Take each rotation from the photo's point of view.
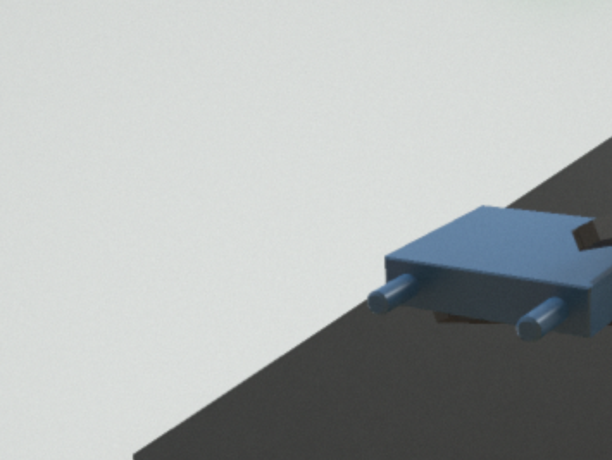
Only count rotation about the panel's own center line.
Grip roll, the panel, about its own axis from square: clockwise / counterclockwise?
Clockwise
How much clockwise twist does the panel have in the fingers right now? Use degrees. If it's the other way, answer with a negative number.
+32
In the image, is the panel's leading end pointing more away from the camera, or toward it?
Toward
